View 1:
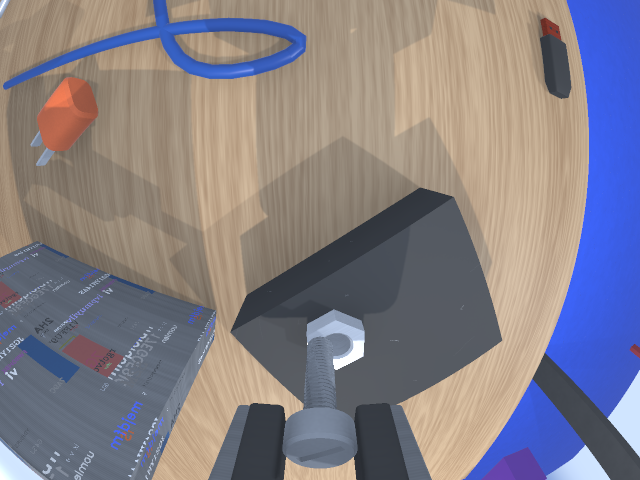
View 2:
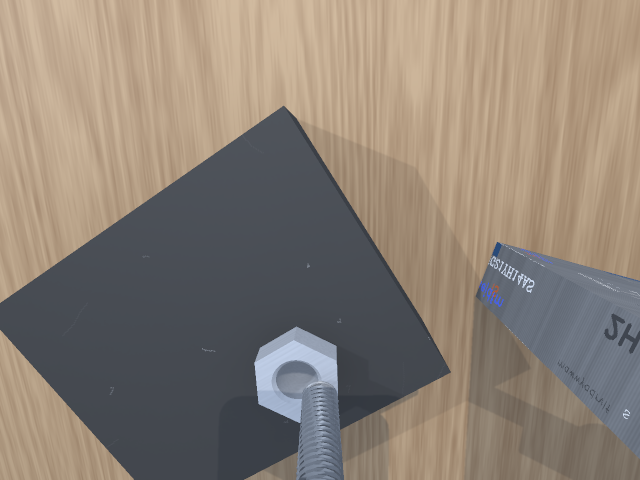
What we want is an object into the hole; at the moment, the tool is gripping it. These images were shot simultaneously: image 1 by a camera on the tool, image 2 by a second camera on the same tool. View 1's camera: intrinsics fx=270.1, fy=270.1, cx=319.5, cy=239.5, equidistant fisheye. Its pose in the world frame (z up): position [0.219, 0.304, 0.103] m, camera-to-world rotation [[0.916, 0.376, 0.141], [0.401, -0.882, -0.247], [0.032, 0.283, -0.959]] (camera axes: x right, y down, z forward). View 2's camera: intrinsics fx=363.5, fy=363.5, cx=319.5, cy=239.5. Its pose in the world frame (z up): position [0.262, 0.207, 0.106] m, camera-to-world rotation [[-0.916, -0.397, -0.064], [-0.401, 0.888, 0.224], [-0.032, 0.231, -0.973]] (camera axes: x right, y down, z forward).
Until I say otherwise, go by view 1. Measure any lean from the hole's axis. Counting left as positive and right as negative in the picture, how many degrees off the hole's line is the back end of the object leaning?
2°
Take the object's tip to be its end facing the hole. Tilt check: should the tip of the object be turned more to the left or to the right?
left
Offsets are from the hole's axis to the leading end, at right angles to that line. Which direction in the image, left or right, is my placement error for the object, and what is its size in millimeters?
Left, 5.0 mm
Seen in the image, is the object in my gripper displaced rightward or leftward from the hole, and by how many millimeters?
Leftward, 5.0 mm
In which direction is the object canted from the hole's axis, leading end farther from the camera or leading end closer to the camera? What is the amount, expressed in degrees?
farther, 2 degrees
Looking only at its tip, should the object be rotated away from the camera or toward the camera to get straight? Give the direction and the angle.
Toward the camera, 2°
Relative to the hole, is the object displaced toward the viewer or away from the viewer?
Toward the viewer
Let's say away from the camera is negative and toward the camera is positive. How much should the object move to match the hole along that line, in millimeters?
-2.3 mm
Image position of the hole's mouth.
(336, 346)
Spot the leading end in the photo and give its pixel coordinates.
(320, 346)
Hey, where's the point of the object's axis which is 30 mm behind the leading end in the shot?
(320, 423)
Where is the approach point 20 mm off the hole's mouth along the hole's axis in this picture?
(342, 392)
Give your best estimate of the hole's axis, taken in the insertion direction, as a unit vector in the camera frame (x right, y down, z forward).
[-0.03, -0.28, 0.96]
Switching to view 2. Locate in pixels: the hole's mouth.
(296, 382)
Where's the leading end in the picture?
(319, 395)
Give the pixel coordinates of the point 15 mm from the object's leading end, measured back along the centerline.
(319, 451)
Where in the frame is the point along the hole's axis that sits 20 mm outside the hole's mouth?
(285, 455)
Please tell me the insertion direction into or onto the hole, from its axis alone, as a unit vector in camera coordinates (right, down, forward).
[0.03, -0.23, 0.97]
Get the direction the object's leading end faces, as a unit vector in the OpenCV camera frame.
[0.00, -0.26, 0.97]
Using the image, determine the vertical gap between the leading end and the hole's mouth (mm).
1.7 mm
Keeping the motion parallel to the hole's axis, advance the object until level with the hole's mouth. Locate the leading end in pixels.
(320, 390)
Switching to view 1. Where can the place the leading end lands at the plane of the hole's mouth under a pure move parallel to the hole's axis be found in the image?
(319, 342)
